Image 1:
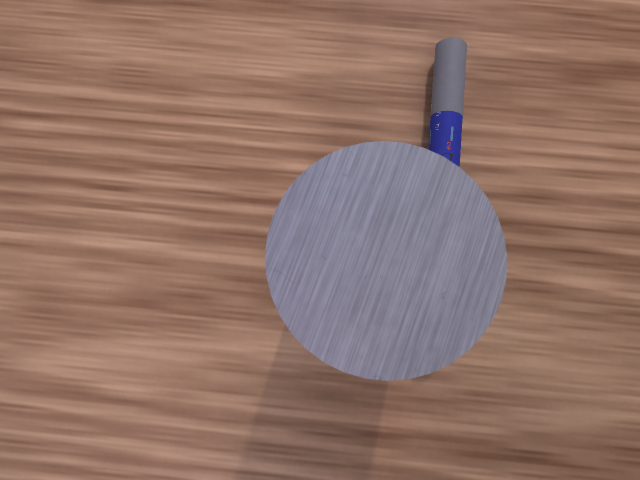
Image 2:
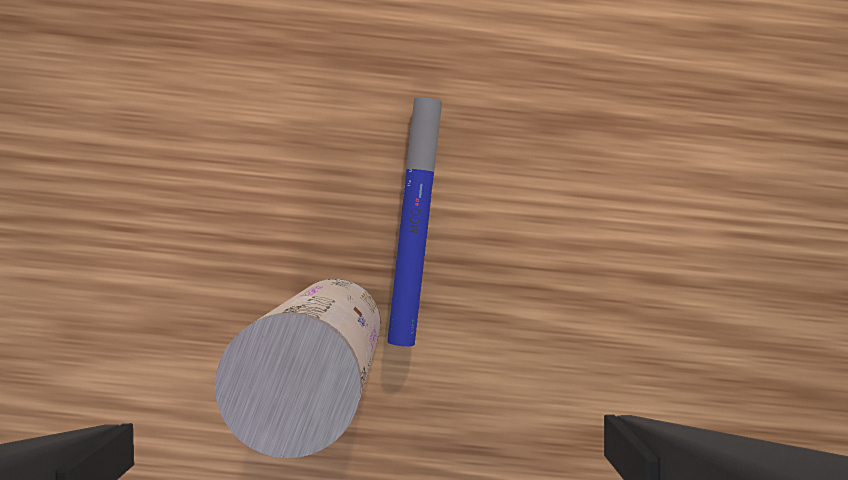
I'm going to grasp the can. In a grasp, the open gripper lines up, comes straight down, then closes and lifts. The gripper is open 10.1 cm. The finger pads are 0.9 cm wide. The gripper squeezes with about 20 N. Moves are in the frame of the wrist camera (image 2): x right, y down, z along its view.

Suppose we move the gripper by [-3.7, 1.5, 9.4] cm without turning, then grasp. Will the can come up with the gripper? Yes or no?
Yes
